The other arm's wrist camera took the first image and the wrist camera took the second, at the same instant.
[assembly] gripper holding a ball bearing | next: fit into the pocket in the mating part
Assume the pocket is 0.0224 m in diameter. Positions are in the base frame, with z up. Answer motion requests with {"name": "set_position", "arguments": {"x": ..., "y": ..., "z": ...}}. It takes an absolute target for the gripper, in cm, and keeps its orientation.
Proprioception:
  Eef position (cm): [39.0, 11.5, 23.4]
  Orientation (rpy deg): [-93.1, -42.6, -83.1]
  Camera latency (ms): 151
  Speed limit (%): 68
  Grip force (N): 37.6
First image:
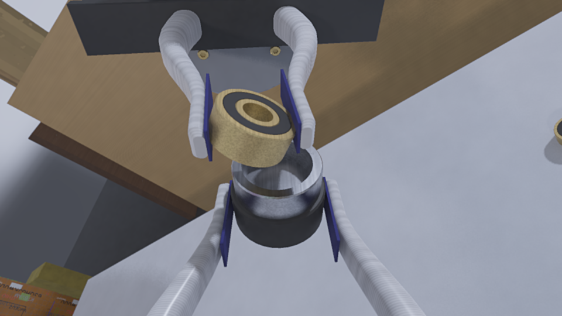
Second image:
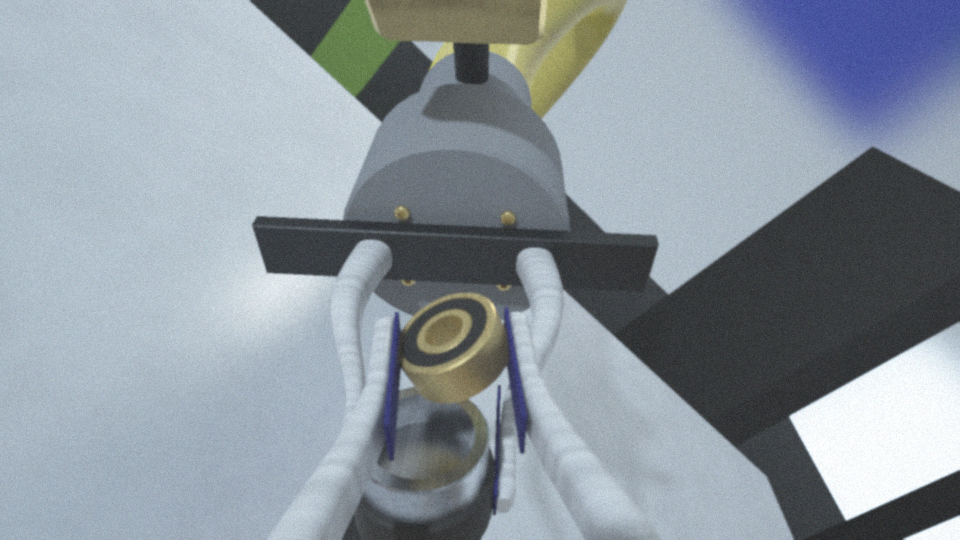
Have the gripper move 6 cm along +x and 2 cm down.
{"name": "set_position", "arguments": {"x": 45.0, "y": 11.5, "z": 21.4}}
